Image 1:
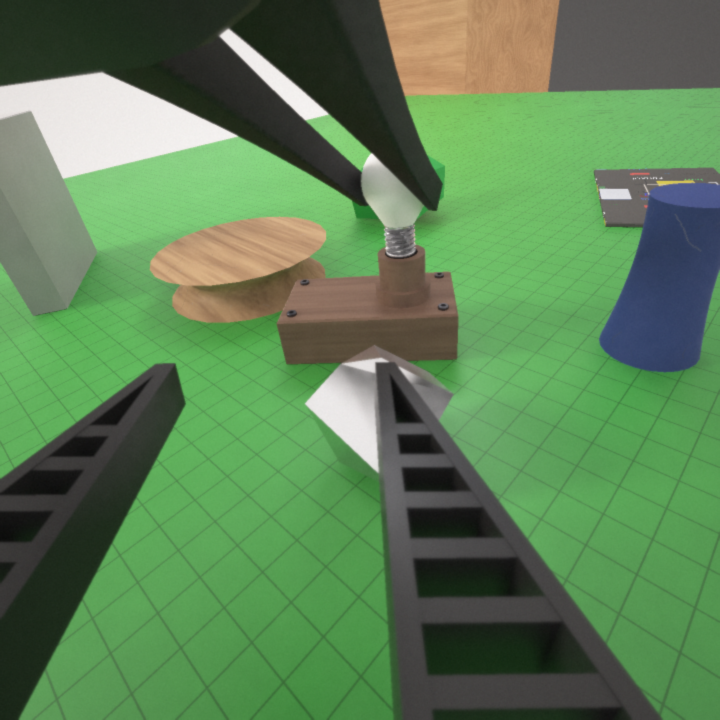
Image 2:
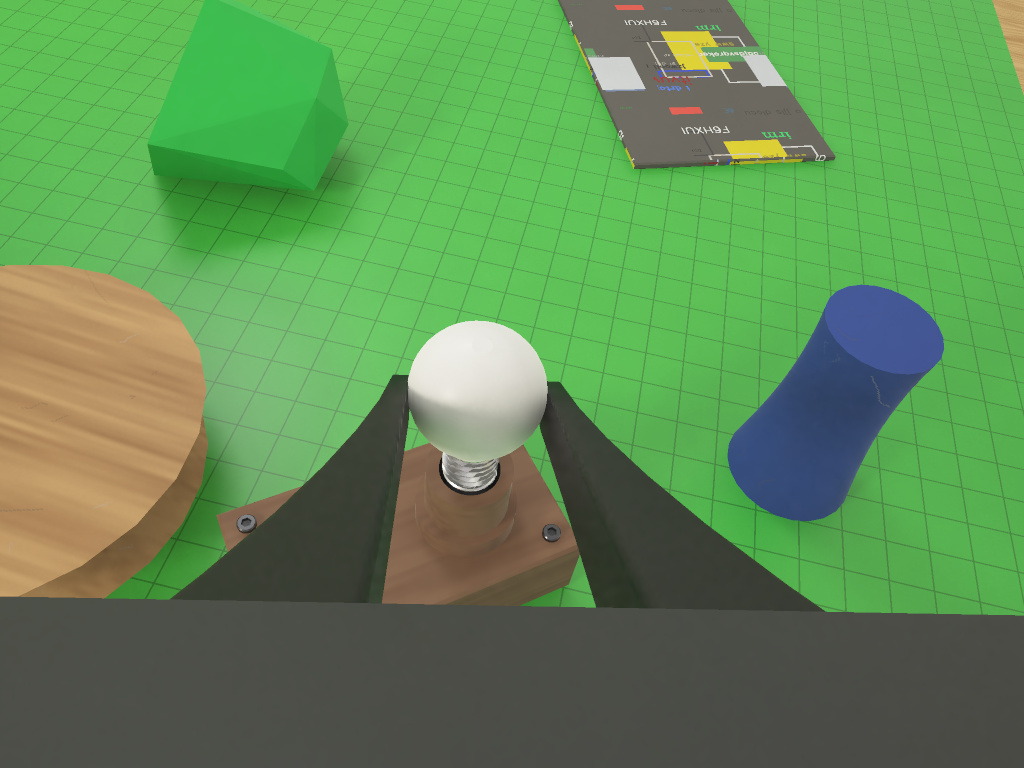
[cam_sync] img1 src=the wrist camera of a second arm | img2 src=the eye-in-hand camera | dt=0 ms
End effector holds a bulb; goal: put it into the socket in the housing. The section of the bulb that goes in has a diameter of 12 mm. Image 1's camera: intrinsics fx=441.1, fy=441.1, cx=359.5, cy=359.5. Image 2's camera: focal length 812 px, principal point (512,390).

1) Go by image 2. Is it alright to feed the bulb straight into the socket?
Yes. It's lined up and straight, so guide it straight in.
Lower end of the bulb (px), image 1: (400,252)
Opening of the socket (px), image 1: (401,252)
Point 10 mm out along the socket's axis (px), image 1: (400,227)
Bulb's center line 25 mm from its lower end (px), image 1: (397,187)
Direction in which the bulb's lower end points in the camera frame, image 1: [0.10, 0.81, 0.58]
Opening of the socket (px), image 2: (469,468)
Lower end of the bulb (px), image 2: (469,469)
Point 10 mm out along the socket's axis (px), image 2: (472,442)
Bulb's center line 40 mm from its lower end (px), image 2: (482,346)
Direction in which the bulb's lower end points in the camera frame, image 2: [-0.10, 0.61, 0.79]
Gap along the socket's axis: 0.2 mm
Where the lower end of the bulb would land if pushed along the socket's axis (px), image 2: (469,469)
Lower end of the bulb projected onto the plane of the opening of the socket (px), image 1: (400,252)
